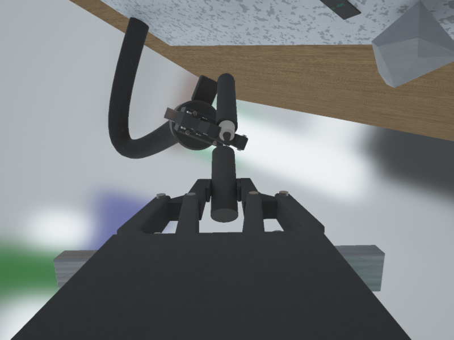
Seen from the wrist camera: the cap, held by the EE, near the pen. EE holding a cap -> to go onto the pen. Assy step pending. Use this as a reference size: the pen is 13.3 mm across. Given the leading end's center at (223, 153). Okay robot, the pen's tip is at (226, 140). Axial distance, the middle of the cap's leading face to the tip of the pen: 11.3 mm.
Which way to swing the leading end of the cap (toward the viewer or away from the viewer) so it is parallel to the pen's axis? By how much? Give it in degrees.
away, 6 degrees
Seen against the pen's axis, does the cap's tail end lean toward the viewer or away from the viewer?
away
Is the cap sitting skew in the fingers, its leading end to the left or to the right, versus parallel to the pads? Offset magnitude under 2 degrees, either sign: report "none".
none
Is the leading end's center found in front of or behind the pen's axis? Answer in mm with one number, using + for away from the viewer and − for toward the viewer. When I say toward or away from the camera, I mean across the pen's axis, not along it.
3
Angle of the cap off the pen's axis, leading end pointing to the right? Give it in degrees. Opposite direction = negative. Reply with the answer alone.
-1
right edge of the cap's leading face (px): (234, 153)
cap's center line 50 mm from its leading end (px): (224, 211)
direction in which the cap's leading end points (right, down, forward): [-0.02, -0.76, 0.65]
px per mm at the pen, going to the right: 1.3
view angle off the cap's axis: 46 degrees
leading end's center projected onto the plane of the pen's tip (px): (223, 144)
